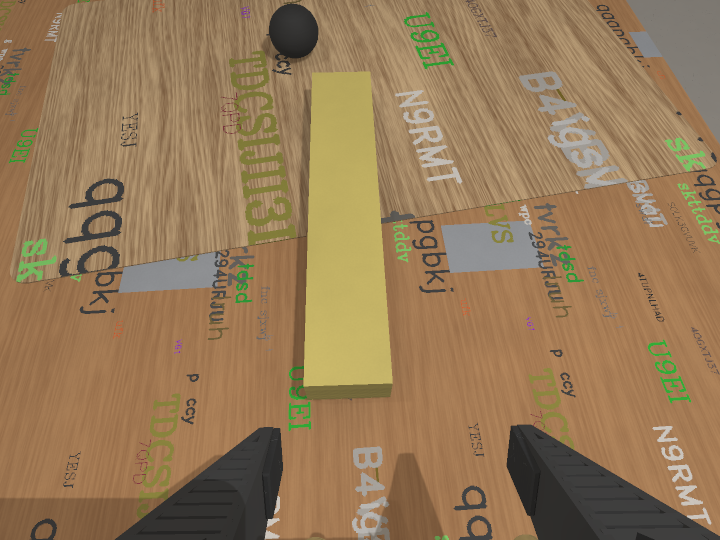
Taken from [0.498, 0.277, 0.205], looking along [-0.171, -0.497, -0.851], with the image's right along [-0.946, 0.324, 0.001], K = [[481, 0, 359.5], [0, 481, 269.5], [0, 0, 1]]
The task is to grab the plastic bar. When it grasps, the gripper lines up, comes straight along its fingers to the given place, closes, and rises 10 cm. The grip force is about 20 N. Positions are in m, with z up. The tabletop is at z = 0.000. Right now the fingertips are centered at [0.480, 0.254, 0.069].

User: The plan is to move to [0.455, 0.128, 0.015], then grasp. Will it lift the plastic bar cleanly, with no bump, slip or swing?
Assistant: Yes.

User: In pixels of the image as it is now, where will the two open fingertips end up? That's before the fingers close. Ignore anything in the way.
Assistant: [283, 206] and [404, 205]
